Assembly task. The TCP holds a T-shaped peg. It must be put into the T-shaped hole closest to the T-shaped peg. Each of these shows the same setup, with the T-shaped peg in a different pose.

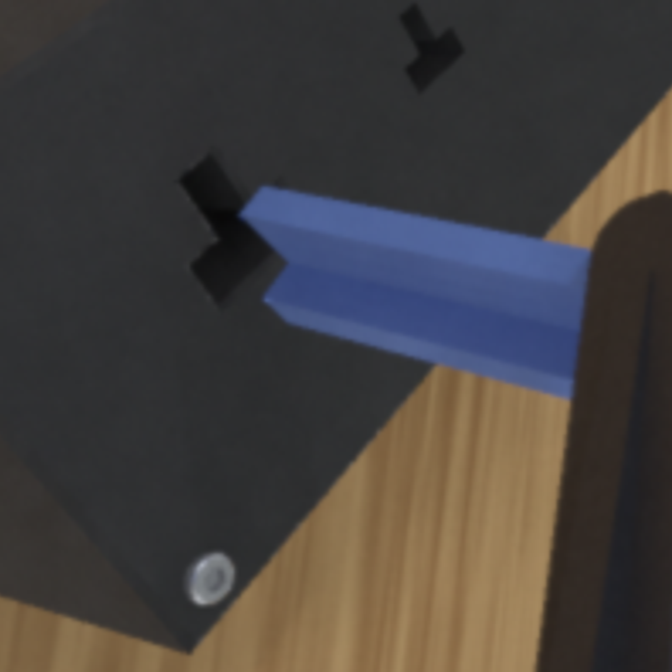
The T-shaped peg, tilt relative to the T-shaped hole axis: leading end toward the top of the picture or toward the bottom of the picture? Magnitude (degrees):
Up, 7.0°
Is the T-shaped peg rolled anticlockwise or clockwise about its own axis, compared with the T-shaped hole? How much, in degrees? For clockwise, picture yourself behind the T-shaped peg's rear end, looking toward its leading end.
Anticlockwise, 12.9°
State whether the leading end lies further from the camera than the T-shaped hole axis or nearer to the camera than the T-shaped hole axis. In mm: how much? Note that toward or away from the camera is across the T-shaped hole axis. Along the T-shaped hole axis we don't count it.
Nearer, 2.7 mm
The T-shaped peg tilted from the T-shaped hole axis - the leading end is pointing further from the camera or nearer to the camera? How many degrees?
Nearer, 0.9°
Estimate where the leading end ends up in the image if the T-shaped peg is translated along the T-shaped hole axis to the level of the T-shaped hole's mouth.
(208, 235)

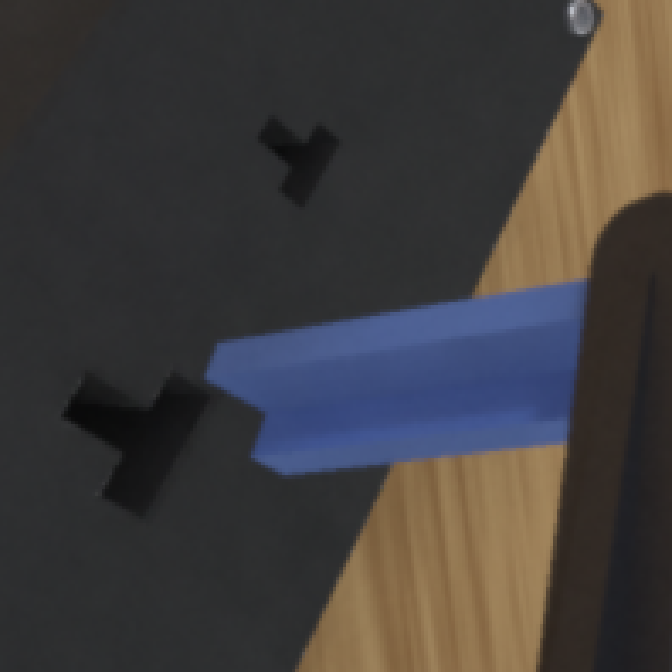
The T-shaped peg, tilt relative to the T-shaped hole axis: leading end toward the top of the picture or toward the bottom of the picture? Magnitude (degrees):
Down, 8.8°
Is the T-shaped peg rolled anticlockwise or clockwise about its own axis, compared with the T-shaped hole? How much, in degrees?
Anticlockwise, 3.4°
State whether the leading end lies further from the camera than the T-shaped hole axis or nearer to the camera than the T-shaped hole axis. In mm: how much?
Further, 2.2 mm
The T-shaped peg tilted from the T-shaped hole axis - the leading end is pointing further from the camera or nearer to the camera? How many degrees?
Nearer, 3.8°
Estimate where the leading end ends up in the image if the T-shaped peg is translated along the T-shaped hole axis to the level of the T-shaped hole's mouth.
(161, 381)

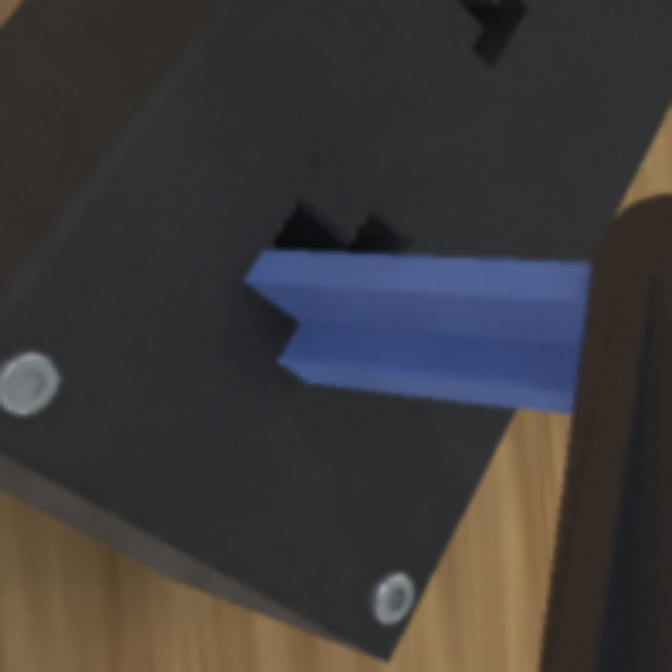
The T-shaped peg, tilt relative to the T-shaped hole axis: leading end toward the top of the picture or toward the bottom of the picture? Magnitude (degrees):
Down, 2.9°
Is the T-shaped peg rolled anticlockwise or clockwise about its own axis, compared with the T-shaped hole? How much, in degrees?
0.0°
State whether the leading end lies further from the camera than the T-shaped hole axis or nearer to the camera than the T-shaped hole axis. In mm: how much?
Nearer, 4.2 mm
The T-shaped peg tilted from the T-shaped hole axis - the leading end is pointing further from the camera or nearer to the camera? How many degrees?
Nearer, 1.4°
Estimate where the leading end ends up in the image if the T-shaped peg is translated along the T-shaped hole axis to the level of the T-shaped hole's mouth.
(290, 297)

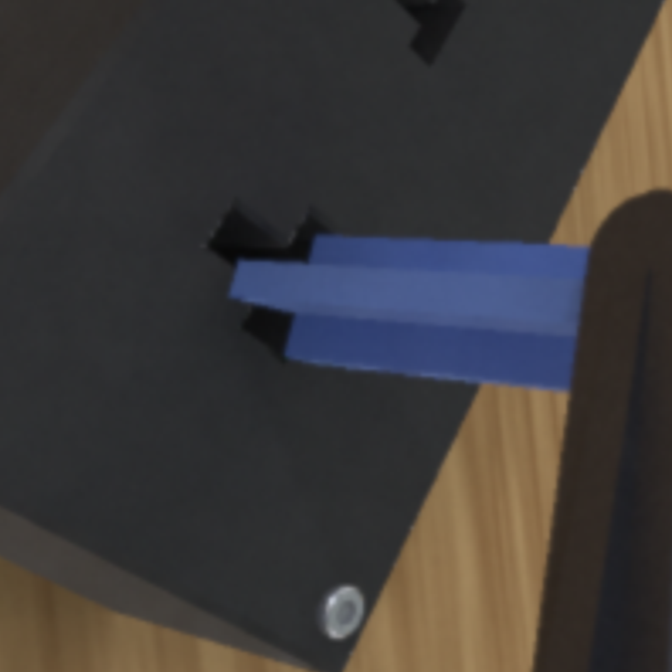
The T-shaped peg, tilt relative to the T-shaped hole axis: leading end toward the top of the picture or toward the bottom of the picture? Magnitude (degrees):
Up, 0.2°
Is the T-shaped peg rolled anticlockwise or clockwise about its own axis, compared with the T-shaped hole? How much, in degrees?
Anticlockwise, 18.8°
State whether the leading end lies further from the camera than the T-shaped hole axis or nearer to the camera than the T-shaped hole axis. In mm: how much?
0.0 mm
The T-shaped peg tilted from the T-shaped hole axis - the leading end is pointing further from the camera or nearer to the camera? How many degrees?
Nearer, 0.7°
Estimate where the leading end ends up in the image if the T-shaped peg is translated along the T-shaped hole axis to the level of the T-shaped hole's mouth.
(268, 290)

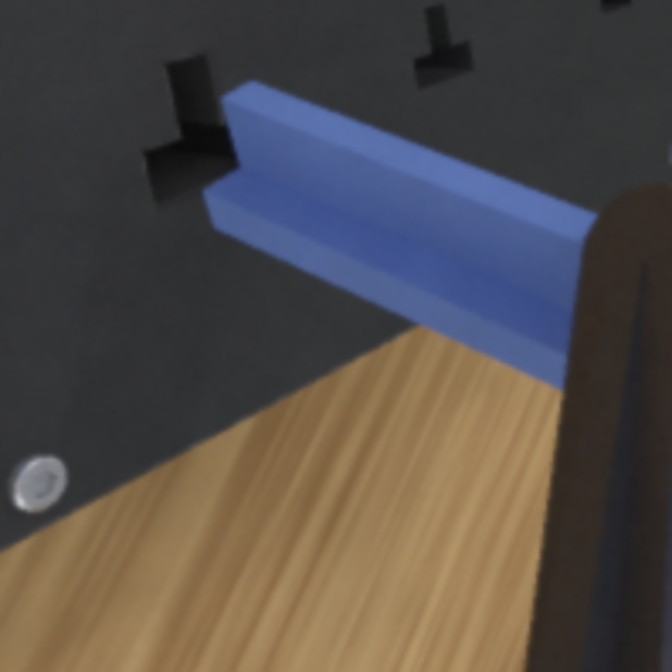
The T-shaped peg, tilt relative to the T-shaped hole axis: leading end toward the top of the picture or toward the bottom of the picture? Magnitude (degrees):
Up, 11.4°
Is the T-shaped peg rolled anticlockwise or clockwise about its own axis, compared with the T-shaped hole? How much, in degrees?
Anticlockwise, 12.3°
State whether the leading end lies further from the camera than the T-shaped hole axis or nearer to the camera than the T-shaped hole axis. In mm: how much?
Nearer, 3.4 mm
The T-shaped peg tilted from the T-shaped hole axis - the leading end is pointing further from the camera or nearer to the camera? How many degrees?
Nearer, 5.7°
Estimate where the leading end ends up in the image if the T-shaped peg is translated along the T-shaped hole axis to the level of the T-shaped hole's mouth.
(170, 133)

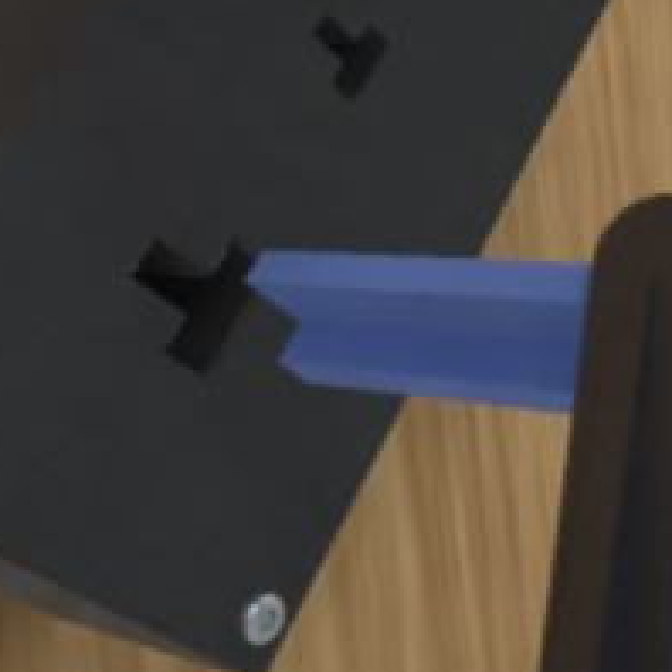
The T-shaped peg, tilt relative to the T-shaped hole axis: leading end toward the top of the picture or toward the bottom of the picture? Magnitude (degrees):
0.0°
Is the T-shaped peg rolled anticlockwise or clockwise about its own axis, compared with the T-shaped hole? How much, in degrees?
0.0°
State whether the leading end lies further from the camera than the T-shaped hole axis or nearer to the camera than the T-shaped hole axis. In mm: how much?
0.0 mm
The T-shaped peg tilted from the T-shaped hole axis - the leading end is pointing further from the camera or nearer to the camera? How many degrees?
0.0°
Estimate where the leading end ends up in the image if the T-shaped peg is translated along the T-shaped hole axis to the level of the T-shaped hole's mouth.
(194, 291)

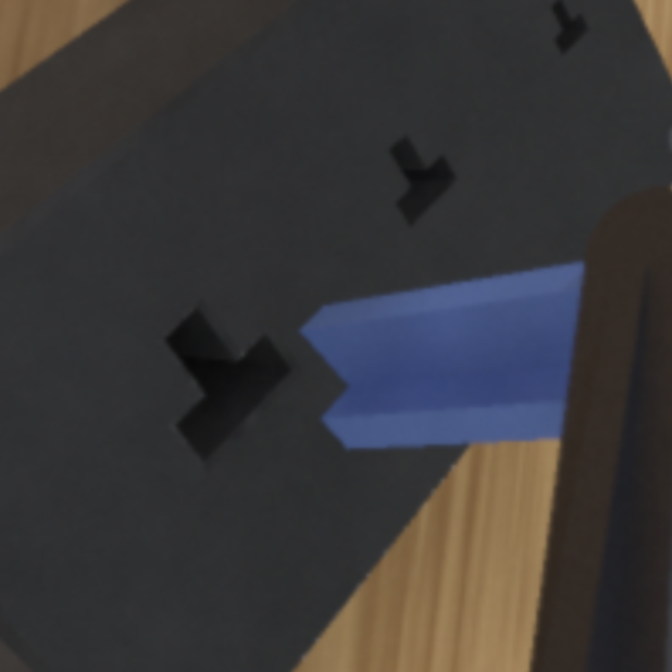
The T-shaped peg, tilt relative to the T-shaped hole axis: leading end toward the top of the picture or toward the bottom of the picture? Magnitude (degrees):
Down, 6.6°
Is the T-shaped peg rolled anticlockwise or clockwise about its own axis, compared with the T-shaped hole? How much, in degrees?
Anticlockwise, 1.1°
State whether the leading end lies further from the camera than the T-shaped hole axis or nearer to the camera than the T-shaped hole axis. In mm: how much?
Further, 4.4 mm
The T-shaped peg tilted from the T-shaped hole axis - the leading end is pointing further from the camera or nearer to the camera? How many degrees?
Further, 8.7°
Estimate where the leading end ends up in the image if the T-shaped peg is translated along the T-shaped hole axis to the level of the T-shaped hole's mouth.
(259, 352)

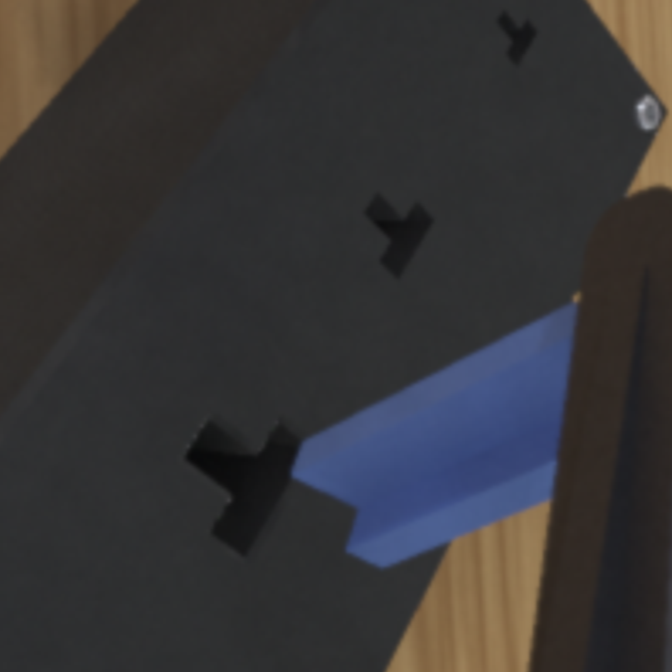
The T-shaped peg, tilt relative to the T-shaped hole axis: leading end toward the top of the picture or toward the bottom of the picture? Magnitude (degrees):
Down, 18.8°
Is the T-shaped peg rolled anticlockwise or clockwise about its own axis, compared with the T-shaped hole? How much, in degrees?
Anticlockwise, 4.7°
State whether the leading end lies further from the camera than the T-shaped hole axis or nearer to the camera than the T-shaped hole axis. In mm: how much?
Nearer, 4.0 mm
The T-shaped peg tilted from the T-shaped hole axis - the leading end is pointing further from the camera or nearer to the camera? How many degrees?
Further, 10.0°
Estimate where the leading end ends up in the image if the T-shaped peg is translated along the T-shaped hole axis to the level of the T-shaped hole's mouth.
(211, 466)
